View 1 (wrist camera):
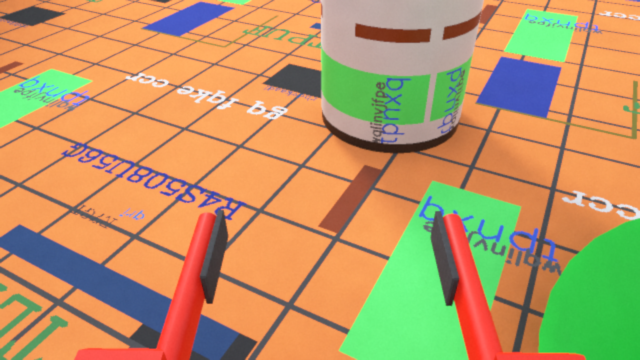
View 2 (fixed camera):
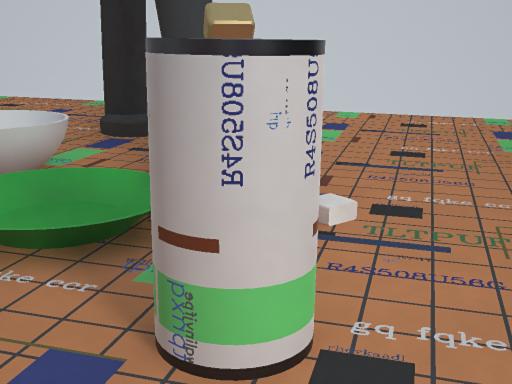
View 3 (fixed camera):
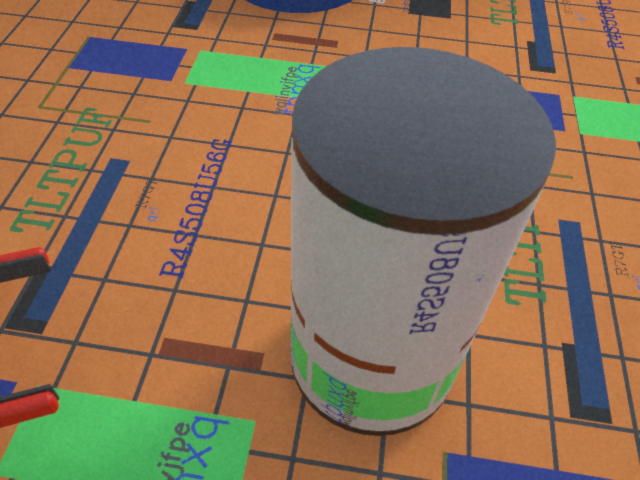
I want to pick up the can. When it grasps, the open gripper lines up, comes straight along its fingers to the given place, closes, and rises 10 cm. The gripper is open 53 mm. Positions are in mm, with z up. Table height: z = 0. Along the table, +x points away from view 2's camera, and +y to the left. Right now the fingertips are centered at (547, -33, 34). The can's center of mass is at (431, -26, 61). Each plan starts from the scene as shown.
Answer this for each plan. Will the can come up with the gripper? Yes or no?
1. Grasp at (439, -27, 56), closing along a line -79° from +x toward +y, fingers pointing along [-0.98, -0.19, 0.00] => No
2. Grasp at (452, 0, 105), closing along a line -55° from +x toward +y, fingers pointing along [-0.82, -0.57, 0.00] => No
